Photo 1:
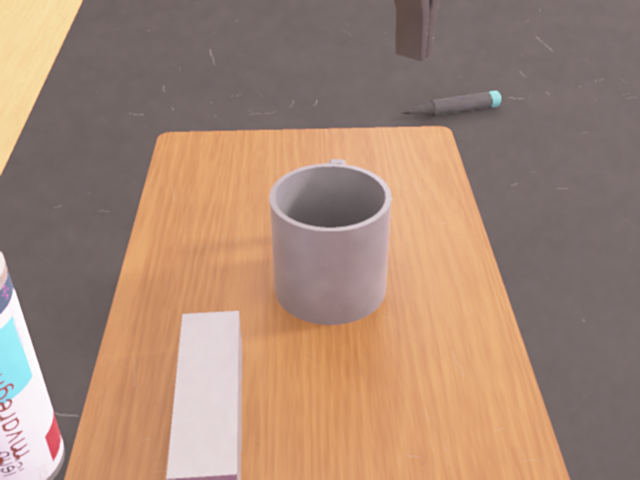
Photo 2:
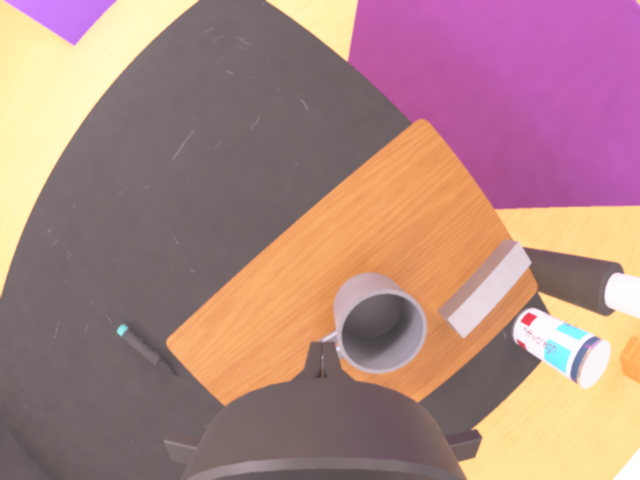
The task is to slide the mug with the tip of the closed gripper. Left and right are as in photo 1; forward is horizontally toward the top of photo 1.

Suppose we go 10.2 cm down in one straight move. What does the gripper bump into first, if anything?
Nothing
